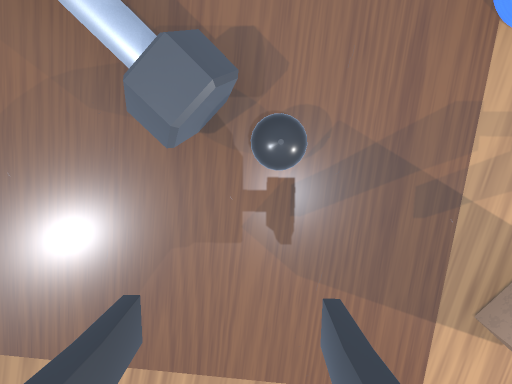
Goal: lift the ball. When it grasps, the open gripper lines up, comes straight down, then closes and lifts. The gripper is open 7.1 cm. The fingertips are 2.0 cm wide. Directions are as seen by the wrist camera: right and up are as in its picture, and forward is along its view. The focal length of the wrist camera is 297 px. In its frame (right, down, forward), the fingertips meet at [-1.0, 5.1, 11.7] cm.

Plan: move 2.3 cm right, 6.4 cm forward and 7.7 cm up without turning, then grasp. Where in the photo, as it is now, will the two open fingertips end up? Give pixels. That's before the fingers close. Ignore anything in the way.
[218, 148] and [335, 149]

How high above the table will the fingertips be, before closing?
1.9 cm

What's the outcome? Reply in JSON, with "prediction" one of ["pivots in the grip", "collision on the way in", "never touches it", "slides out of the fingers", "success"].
{"prediction": "success"}
